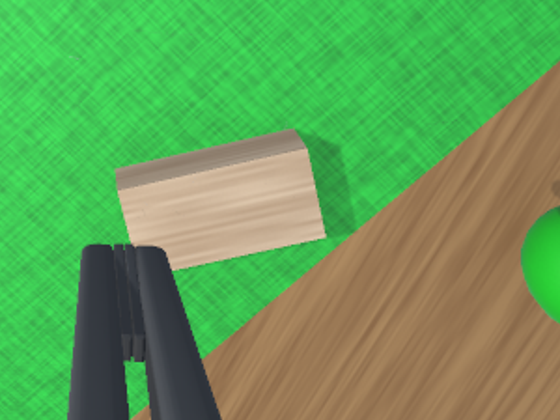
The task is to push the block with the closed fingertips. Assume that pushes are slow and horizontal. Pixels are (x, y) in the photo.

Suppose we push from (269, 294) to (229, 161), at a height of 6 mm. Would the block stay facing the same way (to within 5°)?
No.
